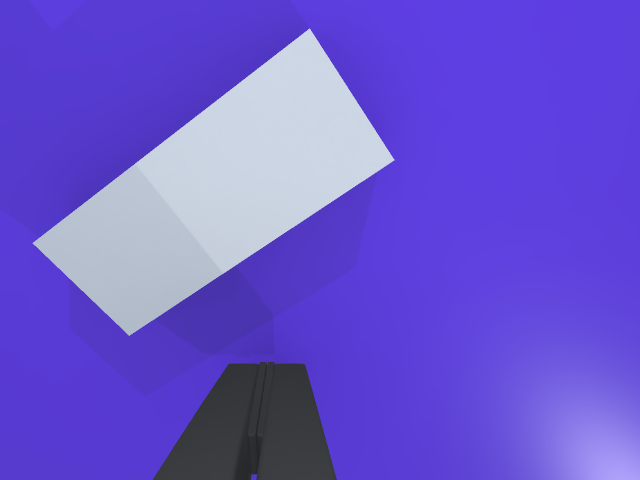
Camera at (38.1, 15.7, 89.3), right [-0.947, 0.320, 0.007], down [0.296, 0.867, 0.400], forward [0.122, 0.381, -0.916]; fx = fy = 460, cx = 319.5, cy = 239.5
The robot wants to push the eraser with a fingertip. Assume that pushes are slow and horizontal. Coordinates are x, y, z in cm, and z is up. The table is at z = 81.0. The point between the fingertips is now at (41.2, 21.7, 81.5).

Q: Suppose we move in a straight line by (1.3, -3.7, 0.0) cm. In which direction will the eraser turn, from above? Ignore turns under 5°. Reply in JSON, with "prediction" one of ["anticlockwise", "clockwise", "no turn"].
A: {"prediction": "clockwise"}

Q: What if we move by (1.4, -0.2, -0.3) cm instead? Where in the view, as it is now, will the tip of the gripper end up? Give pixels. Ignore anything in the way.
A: (209, 380)
